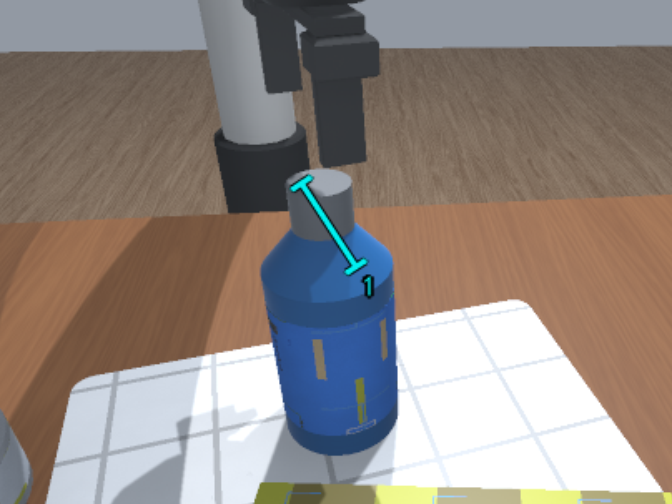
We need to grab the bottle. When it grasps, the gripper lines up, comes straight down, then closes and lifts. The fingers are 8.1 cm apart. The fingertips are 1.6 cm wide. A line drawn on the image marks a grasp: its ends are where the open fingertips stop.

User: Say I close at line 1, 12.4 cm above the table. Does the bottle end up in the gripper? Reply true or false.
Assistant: true
